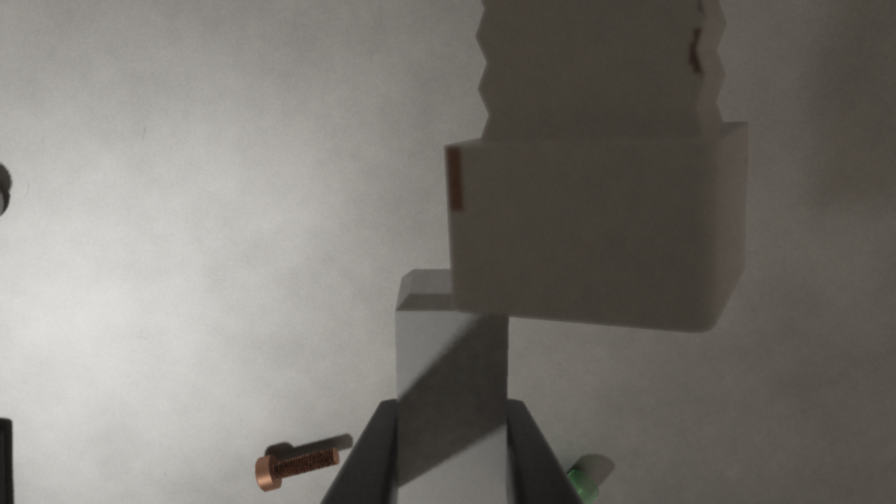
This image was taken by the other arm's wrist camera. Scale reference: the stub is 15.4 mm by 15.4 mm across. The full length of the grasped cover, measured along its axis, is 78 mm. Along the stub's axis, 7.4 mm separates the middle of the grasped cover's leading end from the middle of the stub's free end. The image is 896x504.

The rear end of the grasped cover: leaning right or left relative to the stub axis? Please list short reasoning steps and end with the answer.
Leading end at (605, 288)
20 mm back along its center line: (603, 102)
If it were straight, that would be at (615, 103)
The difference has a component of 11.0 px left
At about 9.8 px/mm, that's 11.0 / 9.8 = 1.1 mm
Its rear end leans asin(1.1 / 20) = 3° that way, so its leading end points right
So: Left
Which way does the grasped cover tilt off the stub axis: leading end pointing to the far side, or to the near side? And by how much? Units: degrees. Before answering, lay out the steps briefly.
If it were straight, the grasped cover would be seen about 72° from end-on
It's seen about 75° from end-on
Its rear end leans 75 - 72 = 3° to the far side, so its leading end points to the near side
So: 3° to the near side
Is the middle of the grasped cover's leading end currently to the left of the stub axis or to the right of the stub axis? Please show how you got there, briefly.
Leading end at (605, 288), stub at (451, 280)
Gap along the axis ≈ 7.4 mm
Pushed straight on, it lands at (602, 351)
Its miss has a component of 149.9 px right
Scale that way ≈ 7.85 px/mm
Offset = 149.9 / 7.85 = 19.1 mm
So: Right
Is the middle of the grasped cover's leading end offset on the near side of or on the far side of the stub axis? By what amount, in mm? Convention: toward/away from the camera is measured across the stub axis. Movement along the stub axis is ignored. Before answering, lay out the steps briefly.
Leading end at (605, 288), stub at (451, 280)
Gap along the axis ≈ 7.4 mm
Pushed straight on, it lands at (602, 351)
Its miss has a component of 65.9 px to the near side
Scale that way ≈ 2.64 px/mm
Offset = 65.9 / 2.64 = 25.0 mm
So: 25.0 mm to the near side
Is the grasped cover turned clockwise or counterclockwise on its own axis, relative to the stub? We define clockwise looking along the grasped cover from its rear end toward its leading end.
Clockwise
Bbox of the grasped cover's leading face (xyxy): [446, 257, 746, 335]
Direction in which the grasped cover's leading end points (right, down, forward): [0.05, 0.98, 0.21]
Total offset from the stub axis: 31.4 mm
